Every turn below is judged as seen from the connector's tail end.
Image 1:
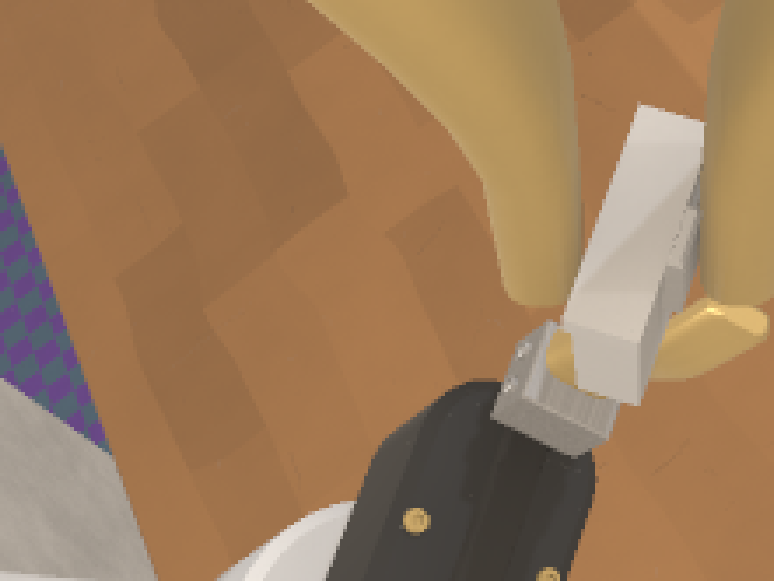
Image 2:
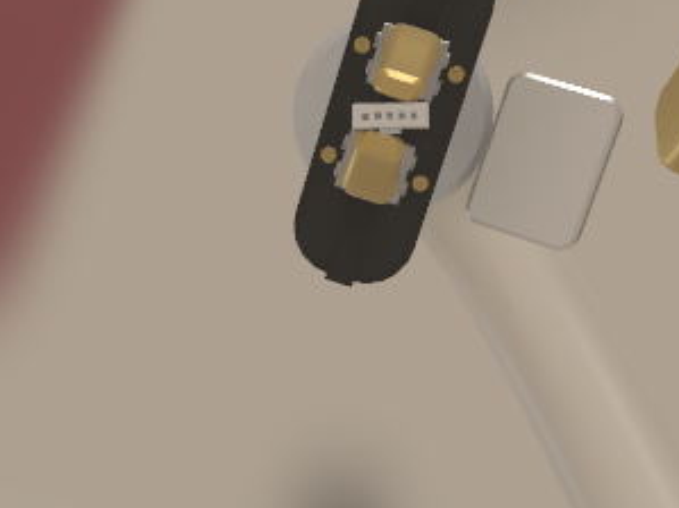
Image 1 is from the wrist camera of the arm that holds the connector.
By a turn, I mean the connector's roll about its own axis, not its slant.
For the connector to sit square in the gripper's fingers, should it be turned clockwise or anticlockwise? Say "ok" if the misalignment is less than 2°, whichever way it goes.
anticlockwise
